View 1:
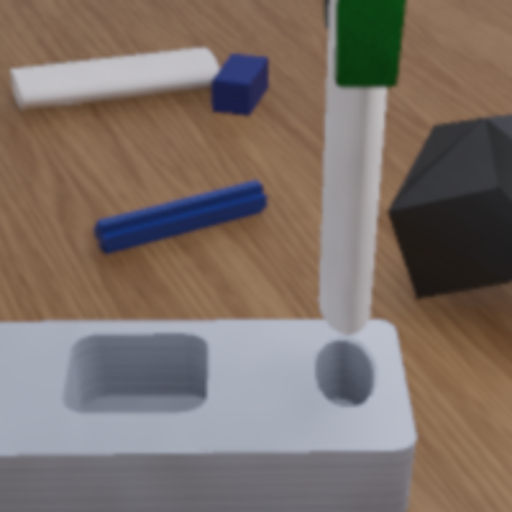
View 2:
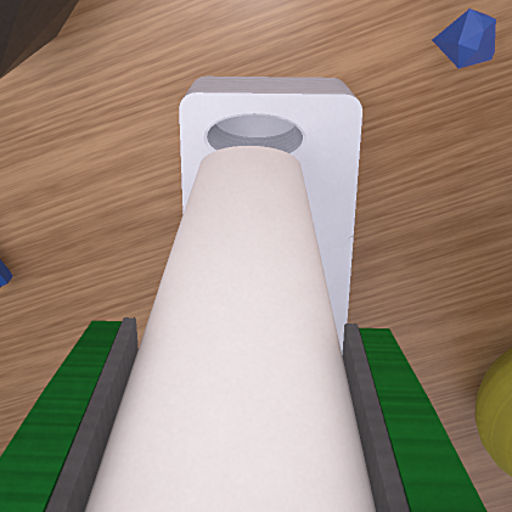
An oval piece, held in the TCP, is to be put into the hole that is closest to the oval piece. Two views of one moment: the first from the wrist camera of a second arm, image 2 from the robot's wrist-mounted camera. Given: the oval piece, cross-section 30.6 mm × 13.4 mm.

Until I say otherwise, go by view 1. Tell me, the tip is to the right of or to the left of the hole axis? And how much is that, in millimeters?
Left, 0.9 mm
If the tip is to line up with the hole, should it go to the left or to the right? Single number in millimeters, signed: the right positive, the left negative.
0.9
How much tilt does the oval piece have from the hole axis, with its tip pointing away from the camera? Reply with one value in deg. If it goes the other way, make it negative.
0
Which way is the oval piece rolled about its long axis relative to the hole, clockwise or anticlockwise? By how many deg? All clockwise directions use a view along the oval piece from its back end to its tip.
0°
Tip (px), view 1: [344, 304]
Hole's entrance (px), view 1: [344, 369]
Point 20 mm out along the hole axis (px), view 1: [347, 305]
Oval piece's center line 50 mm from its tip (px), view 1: [354, 111]
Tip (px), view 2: [250, 166]
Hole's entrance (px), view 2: [254, 138]
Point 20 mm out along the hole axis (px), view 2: [253, 164]
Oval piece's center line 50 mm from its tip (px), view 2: [243, 291]
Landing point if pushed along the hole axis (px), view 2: [251, 140]
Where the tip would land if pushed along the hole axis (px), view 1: [341, 367]
